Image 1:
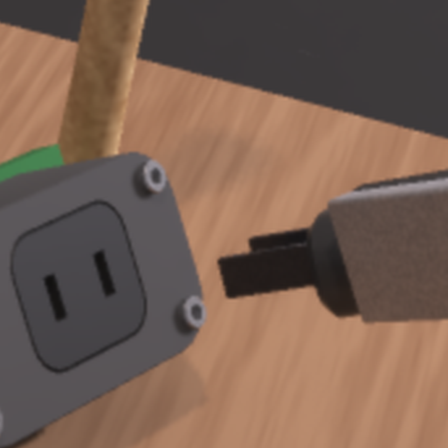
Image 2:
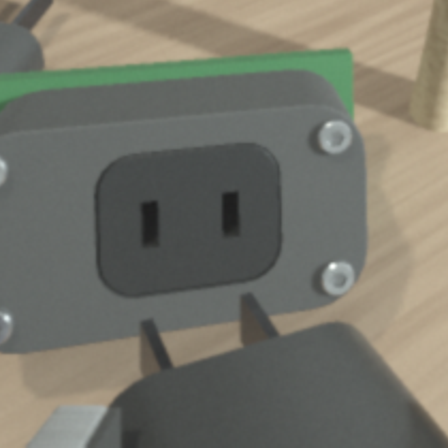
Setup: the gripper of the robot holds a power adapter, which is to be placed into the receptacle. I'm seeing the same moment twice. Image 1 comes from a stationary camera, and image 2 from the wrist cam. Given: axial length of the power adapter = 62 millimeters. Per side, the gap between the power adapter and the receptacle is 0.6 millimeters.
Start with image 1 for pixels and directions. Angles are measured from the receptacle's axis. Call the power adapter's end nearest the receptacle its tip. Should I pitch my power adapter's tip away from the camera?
Yes.
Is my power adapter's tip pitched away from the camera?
No.
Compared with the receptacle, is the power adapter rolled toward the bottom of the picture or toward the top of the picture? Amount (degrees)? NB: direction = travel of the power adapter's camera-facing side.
Up, 1.2 degrees
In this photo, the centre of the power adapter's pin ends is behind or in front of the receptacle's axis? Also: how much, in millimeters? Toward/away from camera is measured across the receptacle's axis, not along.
Behind, 1 mm
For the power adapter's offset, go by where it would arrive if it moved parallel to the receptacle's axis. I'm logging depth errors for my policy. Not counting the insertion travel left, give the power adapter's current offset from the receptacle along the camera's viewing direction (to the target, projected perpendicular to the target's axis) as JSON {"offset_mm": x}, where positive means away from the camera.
{"offset_mm": 1}
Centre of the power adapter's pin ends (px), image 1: [237, 267]
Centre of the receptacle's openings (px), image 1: [80, 285]
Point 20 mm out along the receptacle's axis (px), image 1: [174, 272]
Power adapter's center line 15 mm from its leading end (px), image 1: [330, 253]
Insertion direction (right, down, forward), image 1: [-0.64, 0.13, 0.75]
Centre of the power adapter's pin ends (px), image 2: [196, 328]
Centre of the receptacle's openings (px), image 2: [190, 219]
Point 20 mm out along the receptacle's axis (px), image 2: [190, 279]
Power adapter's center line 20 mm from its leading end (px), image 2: [246, 423]
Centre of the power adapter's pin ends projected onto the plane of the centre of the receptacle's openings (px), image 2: [196, 224]
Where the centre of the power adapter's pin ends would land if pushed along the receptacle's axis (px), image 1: [84, 288]
